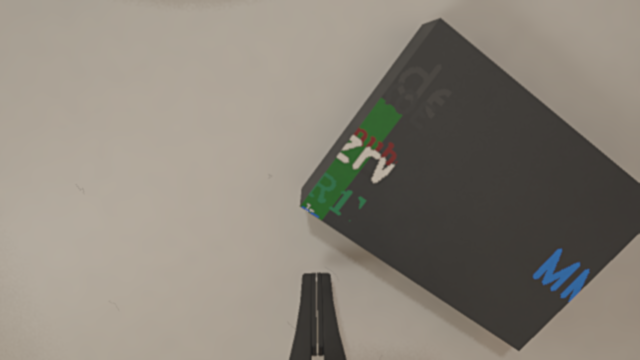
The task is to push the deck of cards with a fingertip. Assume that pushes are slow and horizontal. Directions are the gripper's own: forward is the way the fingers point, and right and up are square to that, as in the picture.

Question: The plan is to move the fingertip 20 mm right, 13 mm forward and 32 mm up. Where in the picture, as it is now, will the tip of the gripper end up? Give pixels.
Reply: [376, 183]

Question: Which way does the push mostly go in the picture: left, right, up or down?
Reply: up

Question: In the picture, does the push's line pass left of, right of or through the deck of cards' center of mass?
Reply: Left of it

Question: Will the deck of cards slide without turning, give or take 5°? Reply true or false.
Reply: false

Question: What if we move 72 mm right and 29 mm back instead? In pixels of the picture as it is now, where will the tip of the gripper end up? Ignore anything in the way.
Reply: [555, 351]
